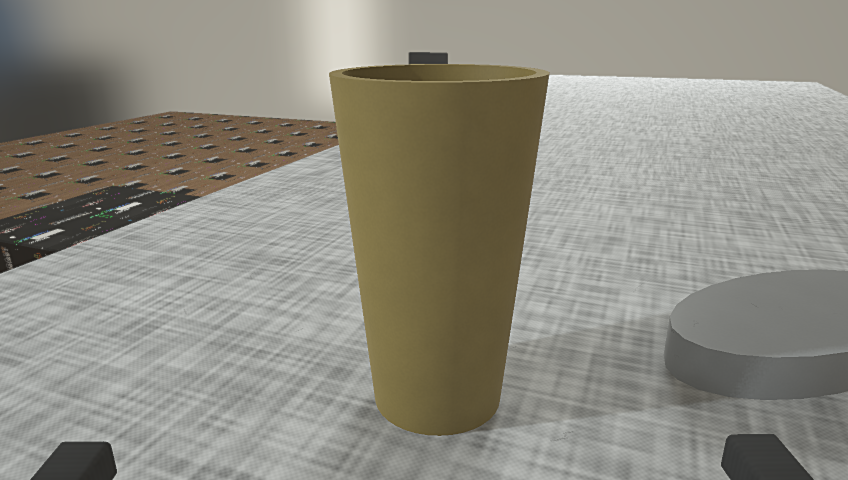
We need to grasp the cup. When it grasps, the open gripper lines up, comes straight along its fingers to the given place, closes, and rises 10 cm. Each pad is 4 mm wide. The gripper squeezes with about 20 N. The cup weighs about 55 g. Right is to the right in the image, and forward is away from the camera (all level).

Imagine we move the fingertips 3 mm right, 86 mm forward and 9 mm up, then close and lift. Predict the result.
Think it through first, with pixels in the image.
Open fingertips: (262, 229) and (601, 227)
Their height above the table: 62 mm
Way in: clear.
The fingers overlap it by 22 mm from their tips.
Width at the pads: 51 mm
Once gripped, the pads press on it about 20° from head-on.
Weight: about 55 g
Center of mass: (438, 251)
The pads can hold that.
Answer: It's held firmly, and lifts cleanly.
